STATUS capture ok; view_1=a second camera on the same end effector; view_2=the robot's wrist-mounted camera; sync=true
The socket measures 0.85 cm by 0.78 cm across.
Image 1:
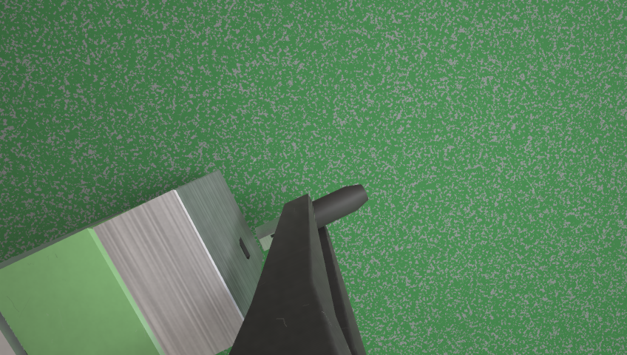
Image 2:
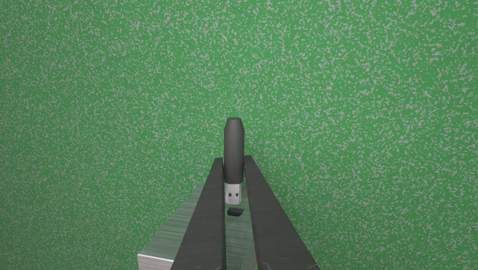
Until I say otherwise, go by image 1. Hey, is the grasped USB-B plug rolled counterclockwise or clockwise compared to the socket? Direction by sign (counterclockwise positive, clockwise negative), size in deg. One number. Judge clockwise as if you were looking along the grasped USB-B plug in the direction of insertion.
18
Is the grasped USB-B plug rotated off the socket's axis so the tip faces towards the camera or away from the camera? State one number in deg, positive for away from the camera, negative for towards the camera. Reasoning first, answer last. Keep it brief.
If it were straight, the grasped USB-B plug would be seen about 81° from end-on
It's seen about 83° from end-on
Its rear end leans 83 - 81 = 2° away from the camera, so its tip points towards the camera
Answer: -2
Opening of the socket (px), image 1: [244, 249]
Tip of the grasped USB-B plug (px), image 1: [260, 240]
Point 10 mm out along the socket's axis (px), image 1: [267, 237]
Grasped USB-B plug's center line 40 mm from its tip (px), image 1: [353, 197]
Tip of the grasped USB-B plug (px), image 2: [233, 201]
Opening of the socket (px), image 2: [235, 212]
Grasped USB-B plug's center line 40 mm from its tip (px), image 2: [234, 128]
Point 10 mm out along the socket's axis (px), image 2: [234, 195]
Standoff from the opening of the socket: 7.1 mm
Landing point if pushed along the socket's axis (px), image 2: [233, 213]
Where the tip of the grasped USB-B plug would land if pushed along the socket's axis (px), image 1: [243, 248]
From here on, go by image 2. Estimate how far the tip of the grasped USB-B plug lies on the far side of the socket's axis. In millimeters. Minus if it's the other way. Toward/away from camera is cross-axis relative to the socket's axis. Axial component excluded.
-1.0
